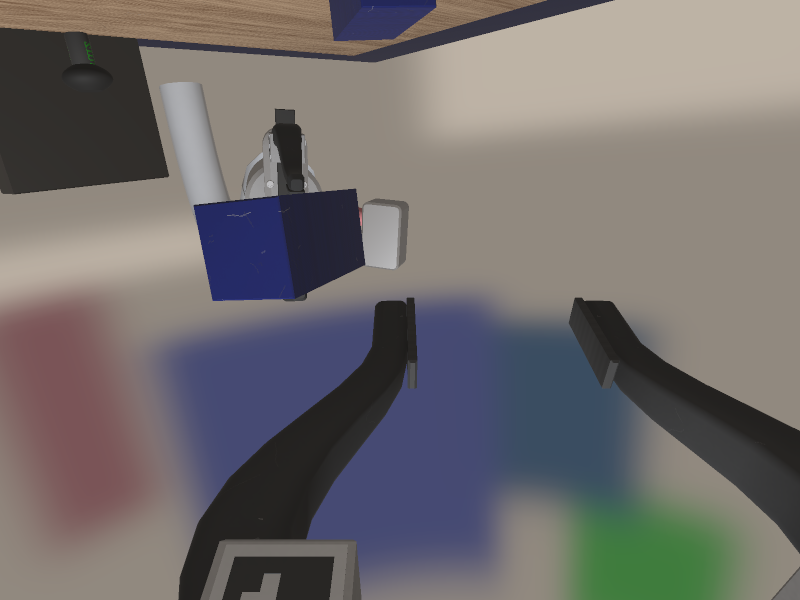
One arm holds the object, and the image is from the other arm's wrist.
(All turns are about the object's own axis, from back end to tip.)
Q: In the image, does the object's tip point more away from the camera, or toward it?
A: toward
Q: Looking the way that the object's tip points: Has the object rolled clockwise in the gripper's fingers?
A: yes
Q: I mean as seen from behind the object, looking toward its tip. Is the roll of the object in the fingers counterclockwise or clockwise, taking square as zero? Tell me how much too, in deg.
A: clockwise, 10.9 degrees
